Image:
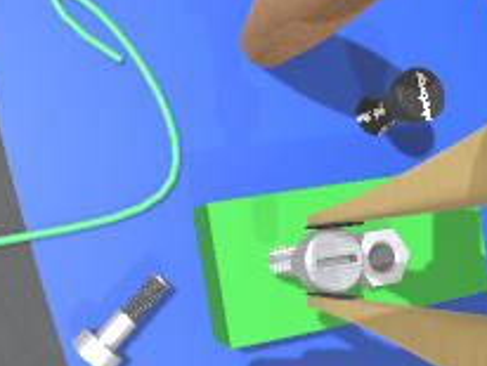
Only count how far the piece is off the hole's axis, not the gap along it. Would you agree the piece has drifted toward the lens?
Yes
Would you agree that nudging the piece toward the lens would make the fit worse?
Yes
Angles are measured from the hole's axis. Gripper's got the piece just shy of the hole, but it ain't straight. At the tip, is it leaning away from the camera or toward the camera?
Toward
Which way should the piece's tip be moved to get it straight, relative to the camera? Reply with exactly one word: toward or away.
away
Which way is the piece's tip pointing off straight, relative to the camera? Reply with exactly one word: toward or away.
toward
